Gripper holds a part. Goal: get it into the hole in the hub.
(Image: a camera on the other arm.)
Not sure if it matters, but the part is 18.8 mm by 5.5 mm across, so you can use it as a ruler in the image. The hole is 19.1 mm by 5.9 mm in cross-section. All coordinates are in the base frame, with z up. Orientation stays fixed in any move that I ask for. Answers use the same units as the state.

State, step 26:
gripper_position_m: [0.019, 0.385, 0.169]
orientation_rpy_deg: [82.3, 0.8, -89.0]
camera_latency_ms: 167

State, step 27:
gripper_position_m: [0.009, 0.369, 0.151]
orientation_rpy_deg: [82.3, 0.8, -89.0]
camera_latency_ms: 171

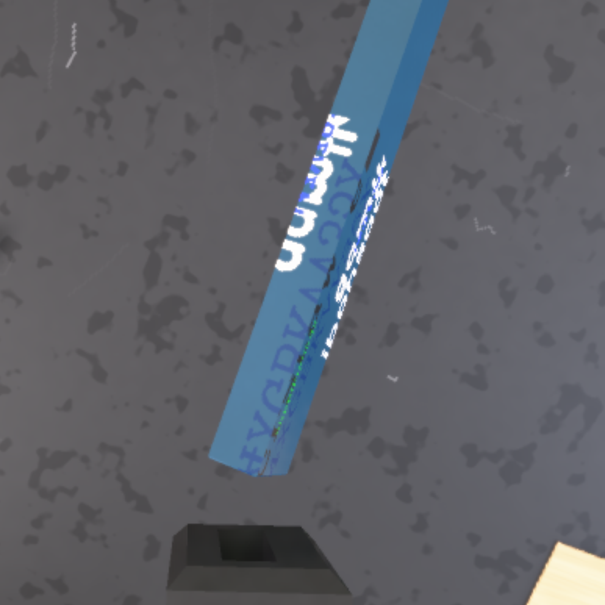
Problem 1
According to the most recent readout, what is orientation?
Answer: [82.3, 0.8, -89.0]
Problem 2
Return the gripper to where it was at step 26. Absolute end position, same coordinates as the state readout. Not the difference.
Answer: [0.019, 0.385, 0.169]
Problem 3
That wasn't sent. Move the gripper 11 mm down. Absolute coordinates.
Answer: [0.009, 0.369, 0.140]
